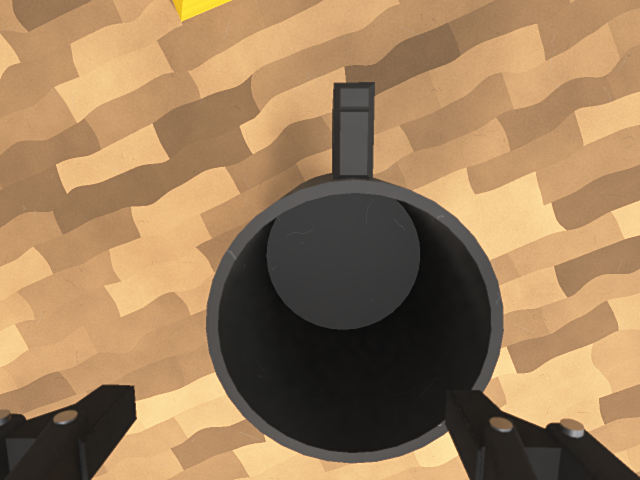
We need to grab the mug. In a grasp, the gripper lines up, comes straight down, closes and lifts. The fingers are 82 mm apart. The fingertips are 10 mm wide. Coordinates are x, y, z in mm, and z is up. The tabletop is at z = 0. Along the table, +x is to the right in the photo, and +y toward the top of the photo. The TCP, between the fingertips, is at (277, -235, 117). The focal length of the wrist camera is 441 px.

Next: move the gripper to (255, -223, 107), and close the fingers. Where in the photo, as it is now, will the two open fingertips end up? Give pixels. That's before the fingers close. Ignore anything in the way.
(71, 343) and (361, 347)

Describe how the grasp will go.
The fingers miss it, and close on air.

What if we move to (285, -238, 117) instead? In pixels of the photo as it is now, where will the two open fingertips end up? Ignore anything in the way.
(166, 412) and (476, 417)

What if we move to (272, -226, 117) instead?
(114, 369) and (427, 373)

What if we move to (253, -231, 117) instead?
(46, 386) and (356, 390)

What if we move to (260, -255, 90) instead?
(123, 413) and (370, 417)

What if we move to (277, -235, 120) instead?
(131, 408) and (449, 413)

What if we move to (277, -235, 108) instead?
(148, 386) and (437, 390)

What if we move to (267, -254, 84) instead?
(152, 401) and (389, 405)
